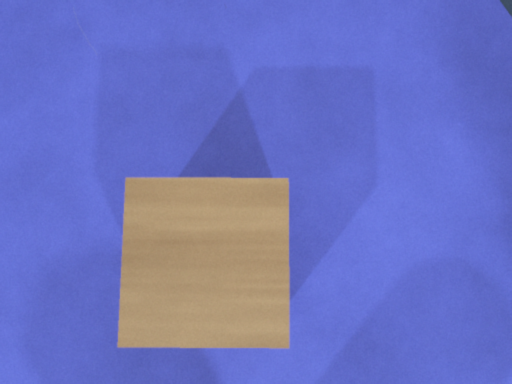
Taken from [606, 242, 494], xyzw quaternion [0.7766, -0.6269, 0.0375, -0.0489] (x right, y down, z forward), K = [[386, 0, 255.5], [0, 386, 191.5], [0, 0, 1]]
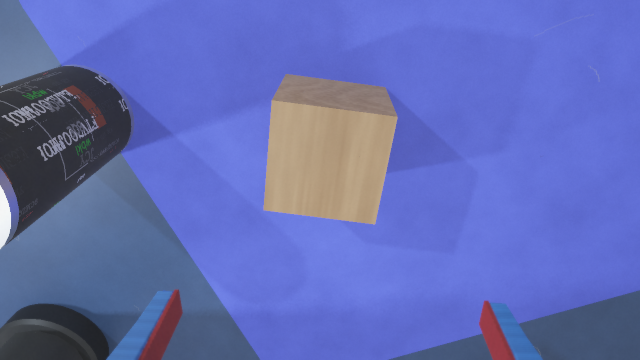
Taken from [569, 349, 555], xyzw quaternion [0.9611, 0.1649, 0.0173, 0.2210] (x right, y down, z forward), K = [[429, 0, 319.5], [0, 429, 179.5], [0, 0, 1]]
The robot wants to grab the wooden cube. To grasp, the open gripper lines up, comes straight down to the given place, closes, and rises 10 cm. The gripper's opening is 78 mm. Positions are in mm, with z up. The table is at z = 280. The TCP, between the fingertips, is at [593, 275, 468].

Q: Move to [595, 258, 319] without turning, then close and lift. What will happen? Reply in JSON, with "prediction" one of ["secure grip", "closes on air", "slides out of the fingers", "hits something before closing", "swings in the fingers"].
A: {"prediction": "secure grip"}

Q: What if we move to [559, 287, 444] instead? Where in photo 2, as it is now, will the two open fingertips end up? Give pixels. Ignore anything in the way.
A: [102, 180] and [370, 188]

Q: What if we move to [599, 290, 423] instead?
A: [250, 183] and [479, 190]

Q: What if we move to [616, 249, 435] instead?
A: [259, 307] and [476, 316]
